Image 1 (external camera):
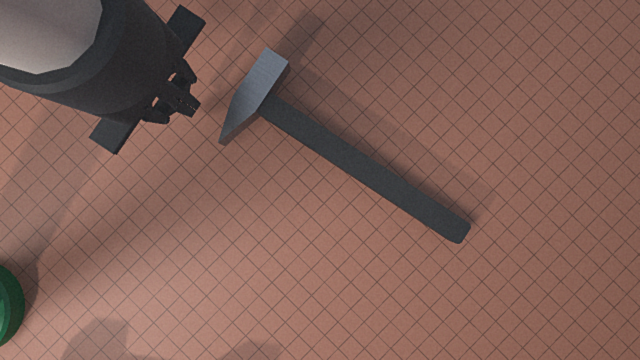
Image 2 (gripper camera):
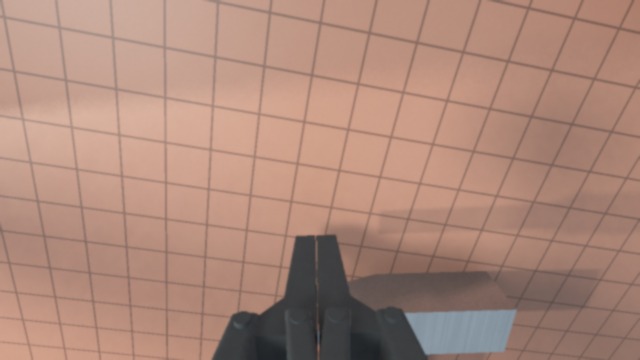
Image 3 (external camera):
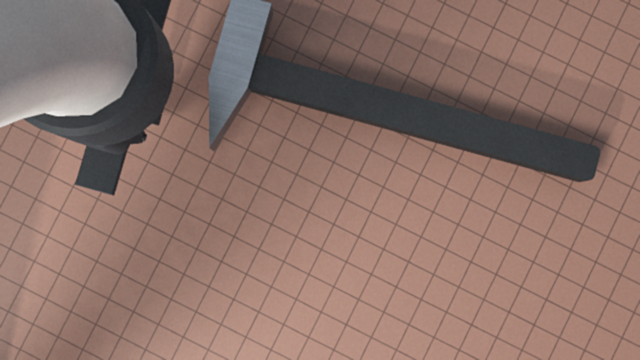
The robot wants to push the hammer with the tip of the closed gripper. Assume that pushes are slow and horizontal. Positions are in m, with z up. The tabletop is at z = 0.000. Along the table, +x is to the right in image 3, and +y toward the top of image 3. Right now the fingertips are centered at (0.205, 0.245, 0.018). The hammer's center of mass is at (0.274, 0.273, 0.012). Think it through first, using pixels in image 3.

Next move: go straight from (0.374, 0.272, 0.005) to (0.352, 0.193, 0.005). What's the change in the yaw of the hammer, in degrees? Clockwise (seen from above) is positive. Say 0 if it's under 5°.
Center of mass: (261, 69)
Path: (415, 73) to (382, 194)
Looking along the push, its line passes 0.097 m left of the center of mass.
Pushing on the left turns it clockwise.
Answer: 35
